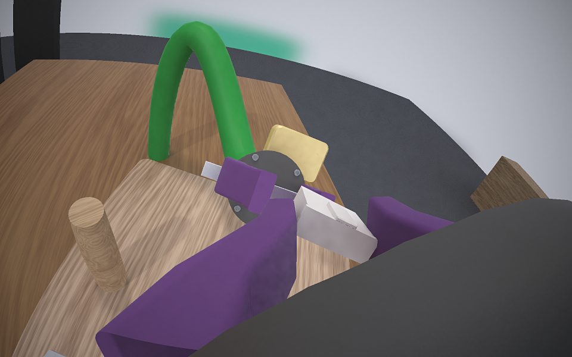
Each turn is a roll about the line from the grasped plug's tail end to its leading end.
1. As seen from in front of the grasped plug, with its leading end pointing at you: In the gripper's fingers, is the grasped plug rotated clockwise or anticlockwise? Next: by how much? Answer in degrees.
anticlockwise, 28°
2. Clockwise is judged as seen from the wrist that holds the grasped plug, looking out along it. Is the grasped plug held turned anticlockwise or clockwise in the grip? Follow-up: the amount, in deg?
clockwise, 28°
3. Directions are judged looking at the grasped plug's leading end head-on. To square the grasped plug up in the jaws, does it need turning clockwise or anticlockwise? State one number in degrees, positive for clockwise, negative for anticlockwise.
28
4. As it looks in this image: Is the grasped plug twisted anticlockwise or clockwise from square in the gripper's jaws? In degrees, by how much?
clockwise, 28°
